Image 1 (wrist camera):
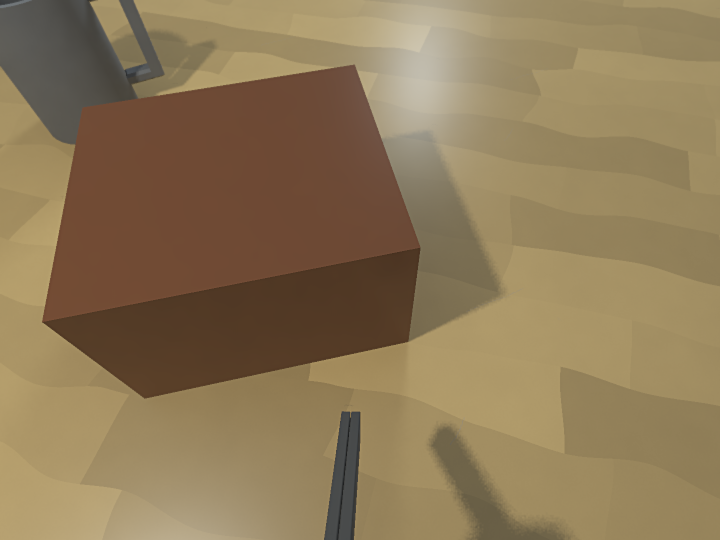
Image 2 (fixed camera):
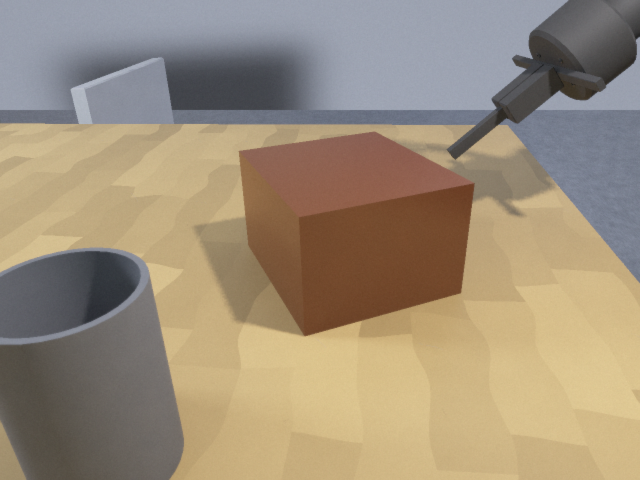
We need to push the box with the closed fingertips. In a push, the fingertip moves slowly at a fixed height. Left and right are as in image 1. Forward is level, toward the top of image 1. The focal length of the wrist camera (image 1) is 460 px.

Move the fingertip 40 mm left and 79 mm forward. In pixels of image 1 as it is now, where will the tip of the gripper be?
(265, 247)

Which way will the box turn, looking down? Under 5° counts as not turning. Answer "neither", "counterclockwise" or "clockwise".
neither

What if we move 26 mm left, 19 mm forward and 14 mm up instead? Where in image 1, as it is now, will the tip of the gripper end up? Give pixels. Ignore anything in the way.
(276, 359)

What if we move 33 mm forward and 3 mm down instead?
(351, 341)

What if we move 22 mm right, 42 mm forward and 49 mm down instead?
(402, 362)
